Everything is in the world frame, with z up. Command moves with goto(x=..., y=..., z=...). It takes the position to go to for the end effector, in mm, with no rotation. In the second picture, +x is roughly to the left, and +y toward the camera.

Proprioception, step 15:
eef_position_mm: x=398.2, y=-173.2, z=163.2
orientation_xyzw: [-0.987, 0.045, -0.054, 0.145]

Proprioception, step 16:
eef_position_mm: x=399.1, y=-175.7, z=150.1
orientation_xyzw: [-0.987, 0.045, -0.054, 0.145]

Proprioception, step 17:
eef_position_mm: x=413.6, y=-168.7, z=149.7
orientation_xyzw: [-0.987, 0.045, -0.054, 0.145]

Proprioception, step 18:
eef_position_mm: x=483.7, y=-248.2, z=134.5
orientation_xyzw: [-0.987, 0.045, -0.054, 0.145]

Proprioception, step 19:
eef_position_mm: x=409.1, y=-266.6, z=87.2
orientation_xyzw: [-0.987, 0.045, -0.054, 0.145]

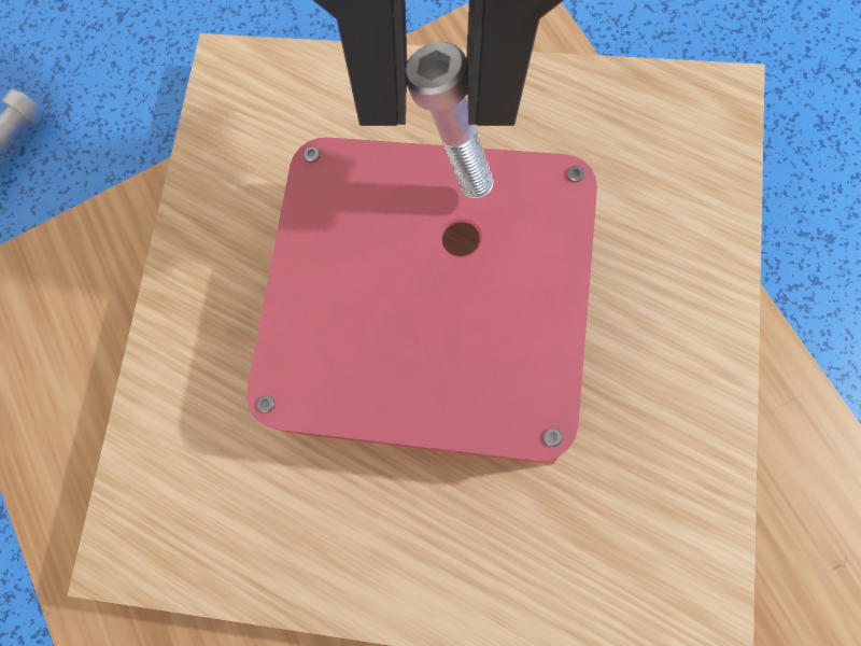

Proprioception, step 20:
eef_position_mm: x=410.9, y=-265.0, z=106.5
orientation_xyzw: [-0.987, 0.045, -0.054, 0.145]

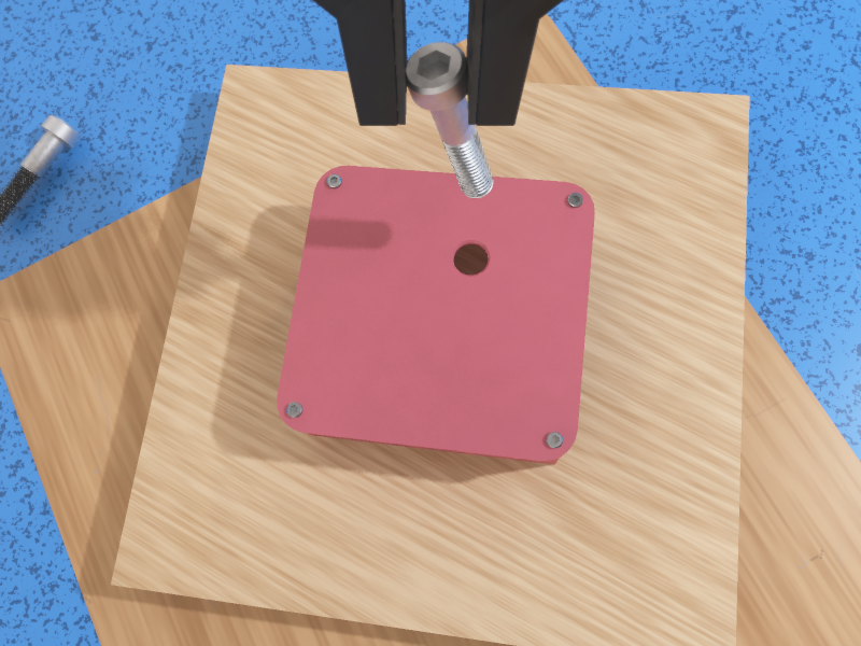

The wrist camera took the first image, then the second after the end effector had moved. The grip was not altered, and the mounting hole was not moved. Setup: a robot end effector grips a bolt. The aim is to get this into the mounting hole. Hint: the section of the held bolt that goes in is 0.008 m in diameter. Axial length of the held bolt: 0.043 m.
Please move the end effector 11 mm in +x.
goto(x=421.9, y=-265.0, z=106.5)
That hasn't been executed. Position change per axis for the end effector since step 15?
x=12.7, y=-91.8, z=-56.7
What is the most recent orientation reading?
[-0.987, 0.045, -0.054, 0.145]
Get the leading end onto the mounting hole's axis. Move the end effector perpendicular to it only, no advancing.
goto(x=414.7, y=-257.2, z=106.5)
